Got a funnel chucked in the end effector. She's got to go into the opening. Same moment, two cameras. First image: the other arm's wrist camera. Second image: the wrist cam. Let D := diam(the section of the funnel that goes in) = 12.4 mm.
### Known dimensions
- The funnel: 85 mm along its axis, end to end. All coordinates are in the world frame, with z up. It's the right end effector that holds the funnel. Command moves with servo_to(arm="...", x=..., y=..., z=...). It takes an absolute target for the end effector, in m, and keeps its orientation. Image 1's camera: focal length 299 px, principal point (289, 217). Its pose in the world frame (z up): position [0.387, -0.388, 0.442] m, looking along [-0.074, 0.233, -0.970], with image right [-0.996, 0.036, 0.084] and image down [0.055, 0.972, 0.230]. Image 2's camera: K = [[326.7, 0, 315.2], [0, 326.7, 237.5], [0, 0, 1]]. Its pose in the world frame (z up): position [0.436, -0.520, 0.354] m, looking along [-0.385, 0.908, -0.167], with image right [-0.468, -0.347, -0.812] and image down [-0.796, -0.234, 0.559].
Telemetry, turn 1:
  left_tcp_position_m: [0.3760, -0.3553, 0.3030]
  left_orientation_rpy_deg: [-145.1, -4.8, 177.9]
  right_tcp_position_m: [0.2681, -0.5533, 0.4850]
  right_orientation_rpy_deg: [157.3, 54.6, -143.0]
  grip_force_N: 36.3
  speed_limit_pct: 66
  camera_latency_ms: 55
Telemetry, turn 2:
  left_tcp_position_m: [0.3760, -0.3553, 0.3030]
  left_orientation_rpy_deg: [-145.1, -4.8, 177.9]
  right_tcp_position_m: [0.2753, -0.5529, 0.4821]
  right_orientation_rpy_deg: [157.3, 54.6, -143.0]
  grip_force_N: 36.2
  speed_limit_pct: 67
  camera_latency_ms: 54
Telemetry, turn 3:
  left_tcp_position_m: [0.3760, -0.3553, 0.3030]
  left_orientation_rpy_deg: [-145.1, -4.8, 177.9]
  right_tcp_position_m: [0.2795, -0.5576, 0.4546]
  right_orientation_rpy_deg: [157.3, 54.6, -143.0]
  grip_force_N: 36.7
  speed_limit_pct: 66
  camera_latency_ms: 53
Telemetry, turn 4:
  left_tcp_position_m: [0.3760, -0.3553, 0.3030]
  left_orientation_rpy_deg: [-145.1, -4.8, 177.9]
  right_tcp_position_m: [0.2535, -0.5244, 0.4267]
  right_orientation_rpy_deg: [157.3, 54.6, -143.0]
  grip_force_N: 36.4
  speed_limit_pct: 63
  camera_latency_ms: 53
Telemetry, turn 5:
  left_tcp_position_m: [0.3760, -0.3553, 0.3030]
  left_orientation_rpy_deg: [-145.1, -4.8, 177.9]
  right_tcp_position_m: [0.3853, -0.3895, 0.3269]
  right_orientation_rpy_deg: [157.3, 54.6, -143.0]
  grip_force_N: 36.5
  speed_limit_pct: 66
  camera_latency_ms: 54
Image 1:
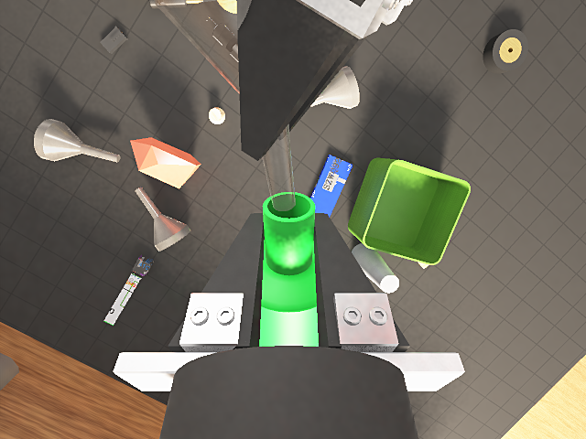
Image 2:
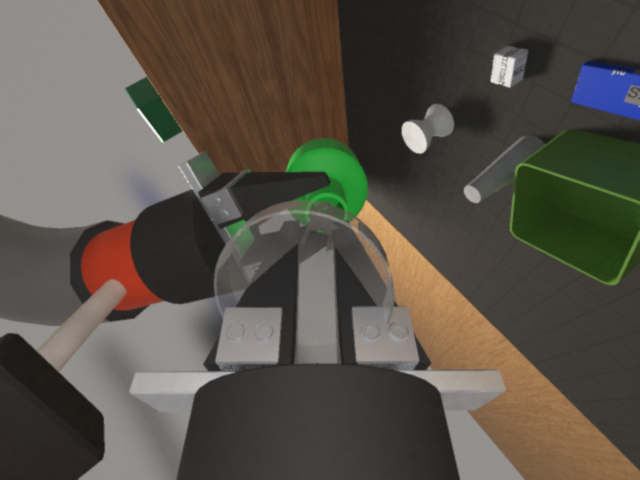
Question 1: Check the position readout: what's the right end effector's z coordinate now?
0.3269 m
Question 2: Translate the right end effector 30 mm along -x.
servo_to(arm="right", x=0.3553, y=-0.3895, z=0.3269)
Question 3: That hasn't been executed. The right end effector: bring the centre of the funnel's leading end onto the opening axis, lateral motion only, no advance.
servo_to(arm="right", x=0.3832, y=-0.3895, z=0.3269)
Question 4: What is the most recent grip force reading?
36.5 N
